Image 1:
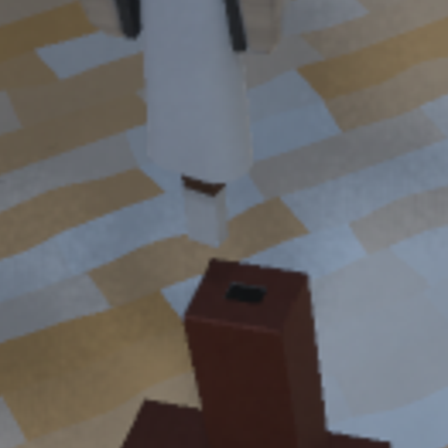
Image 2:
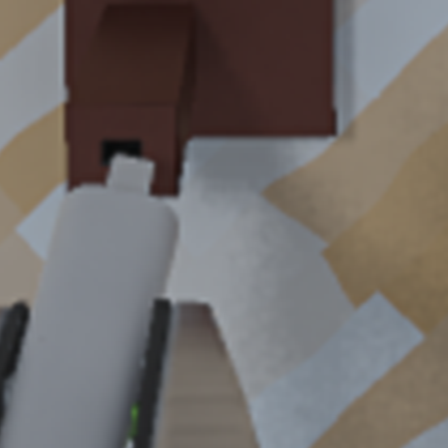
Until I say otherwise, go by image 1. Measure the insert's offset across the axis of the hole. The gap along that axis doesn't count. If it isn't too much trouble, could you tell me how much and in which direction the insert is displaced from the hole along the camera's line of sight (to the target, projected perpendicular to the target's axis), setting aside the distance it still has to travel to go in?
1.4 mm toward the camera
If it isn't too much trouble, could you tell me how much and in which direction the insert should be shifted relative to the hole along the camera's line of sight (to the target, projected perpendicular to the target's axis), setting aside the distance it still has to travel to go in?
1.4 mm away from the camera
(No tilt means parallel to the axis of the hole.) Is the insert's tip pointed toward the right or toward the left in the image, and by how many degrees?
Toward the left, 5°
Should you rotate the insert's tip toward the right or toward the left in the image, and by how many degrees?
Toward the right, 5°
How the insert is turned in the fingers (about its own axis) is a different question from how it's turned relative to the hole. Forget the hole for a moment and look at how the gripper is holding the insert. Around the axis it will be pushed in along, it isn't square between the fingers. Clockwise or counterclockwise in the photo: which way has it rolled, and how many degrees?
clockwise, 11 degrees
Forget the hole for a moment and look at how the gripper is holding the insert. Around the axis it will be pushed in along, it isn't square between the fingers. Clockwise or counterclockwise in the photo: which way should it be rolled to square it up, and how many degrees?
counterclockwise, 11 degrees
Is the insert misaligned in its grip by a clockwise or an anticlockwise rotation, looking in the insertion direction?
Clockwise
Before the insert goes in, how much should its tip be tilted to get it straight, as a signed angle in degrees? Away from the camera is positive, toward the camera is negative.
+5°
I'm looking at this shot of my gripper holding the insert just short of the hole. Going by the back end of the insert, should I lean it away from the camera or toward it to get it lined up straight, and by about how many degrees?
Toward the camera, 5°
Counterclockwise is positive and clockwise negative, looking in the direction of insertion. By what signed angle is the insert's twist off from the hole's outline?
-11°
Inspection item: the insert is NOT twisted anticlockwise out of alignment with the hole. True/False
True
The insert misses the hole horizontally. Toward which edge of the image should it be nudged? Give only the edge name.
right
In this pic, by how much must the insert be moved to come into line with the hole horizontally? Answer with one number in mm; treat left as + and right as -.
-3.6 mm
